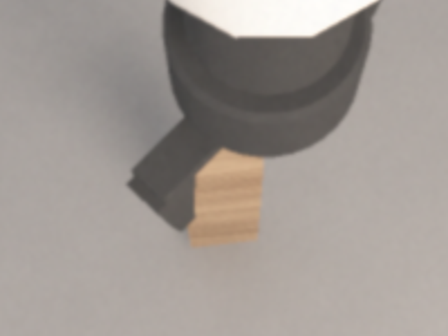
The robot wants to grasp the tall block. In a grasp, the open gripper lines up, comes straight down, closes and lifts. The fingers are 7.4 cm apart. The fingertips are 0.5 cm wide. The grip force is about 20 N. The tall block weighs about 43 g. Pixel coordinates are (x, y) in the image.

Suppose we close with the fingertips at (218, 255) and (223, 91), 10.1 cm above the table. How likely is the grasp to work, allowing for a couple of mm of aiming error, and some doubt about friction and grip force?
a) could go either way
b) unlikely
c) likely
c
